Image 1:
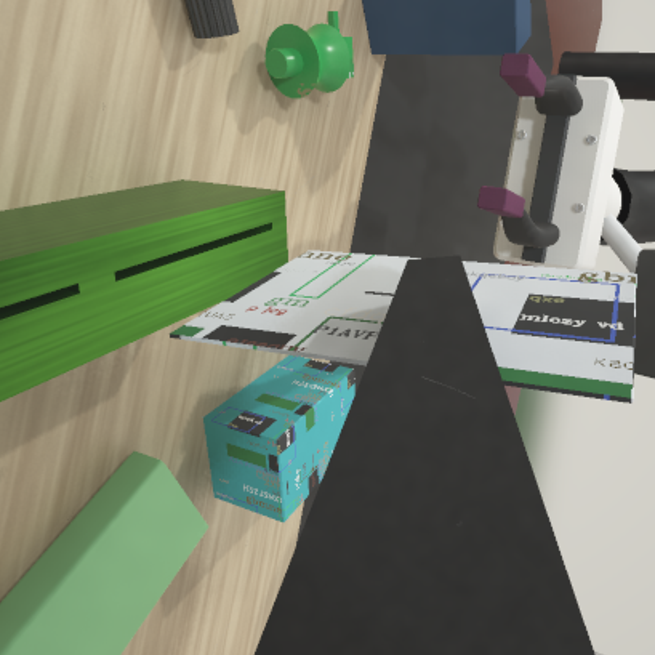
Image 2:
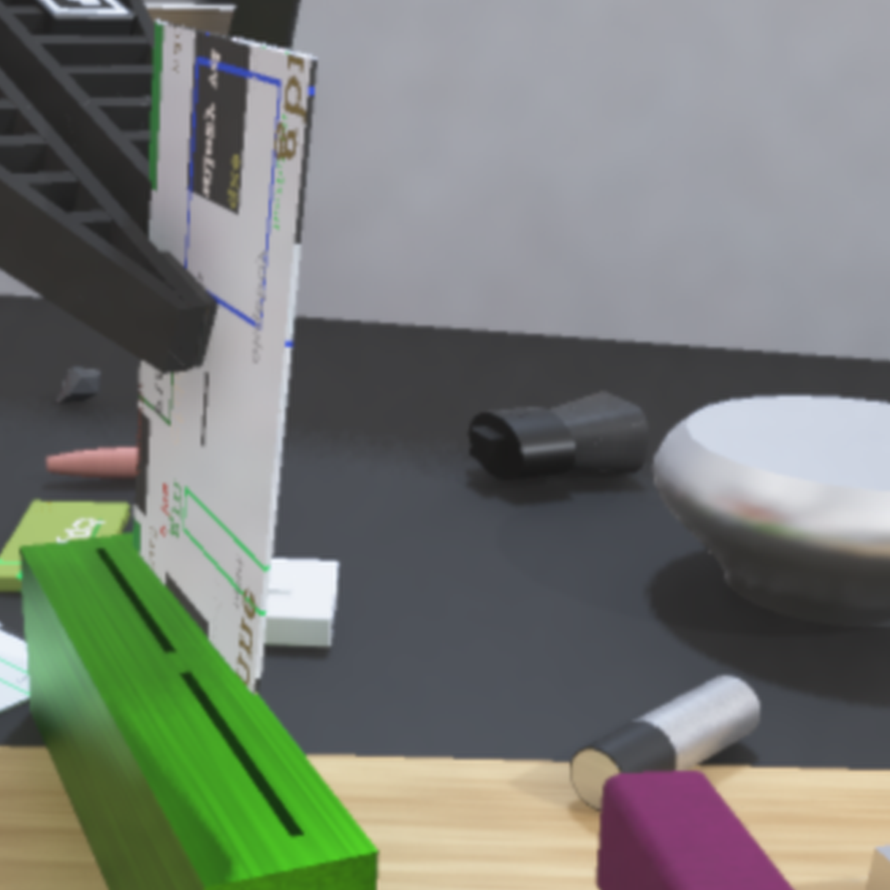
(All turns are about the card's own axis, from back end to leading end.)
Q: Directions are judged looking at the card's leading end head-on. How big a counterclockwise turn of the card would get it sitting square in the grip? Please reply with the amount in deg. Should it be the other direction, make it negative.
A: -13

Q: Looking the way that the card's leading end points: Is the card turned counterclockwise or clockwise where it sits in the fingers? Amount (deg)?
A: clockwise, 13 degrees

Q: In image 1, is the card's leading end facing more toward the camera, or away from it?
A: away
